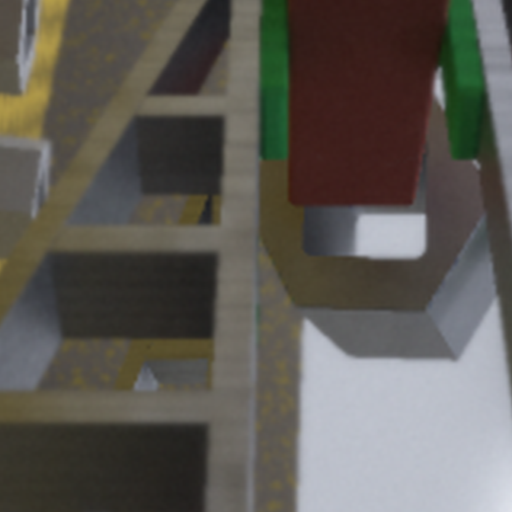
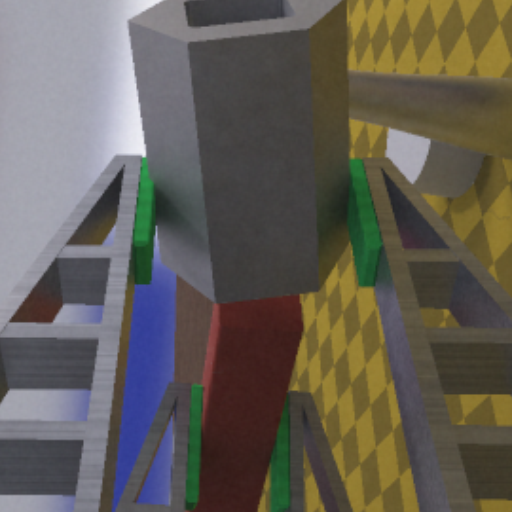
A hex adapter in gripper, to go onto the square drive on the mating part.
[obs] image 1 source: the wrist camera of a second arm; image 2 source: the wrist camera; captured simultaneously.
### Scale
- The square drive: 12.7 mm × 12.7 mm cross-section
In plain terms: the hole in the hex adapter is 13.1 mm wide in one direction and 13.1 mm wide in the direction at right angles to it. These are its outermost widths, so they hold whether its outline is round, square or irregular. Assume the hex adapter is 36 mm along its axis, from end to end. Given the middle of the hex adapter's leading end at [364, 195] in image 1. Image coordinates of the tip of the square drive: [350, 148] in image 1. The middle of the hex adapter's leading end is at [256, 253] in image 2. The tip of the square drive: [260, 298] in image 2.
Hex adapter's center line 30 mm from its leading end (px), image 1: [399, 254]
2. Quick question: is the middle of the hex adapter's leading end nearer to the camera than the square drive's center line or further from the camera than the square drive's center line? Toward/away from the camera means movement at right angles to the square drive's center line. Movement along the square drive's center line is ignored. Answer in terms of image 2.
Nearer
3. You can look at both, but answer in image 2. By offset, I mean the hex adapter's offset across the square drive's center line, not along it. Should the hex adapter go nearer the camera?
No
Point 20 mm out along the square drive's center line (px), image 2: [280, 197]
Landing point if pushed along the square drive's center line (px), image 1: [369, 154]
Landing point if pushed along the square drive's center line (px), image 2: [247, 300]
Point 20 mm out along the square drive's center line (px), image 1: [343, 229]
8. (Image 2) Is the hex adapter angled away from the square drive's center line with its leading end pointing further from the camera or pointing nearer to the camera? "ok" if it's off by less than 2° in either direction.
Nearer
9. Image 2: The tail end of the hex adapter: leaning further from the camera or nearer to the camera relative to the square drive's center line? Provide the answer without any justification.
Further
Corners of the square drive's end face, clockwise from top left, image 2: [218, 267], [297, 273], [304, 332], [219, 325]
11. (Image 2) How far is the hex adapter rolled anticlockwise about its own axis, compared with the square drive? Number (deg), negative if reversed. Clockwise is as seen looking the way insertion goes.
4
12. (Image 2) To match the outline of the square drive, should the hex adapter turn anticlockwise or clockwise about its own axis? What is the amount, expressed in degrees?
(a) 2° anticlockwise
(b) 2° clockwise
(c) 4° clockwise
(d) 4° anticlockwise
c
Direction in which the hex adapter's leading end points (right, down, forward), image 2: [0.09, 0.88, 0.46]
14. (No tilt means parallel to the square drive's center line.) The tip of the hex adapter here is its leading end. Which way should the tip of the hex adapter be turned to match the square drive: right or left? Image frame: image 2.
Left
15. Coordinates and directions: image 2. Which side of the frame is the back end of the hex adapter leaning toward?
Left
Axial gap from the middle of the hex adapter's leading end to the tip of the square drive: 9.8 mm
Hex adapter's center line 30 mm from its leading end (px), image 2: [241, 55]
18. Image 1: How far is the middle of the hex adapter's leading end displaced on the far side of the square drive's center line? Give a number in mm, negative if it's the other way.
-0.4
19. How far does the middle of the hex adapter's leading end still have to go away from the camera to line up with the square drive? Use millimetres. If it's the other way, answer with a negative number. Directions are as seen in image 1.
0.4
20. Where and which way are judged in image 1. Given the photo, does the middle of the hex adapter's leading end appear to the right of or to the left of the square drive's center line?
Right
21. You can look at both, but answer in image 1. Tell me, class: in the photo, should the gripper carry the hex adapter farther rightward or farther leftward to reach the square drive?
It should carry it farther leftward.
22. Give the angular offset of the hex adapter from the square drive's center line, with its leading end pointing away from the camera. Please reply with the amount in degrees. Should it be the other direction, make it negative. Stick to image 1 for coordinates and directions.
-12
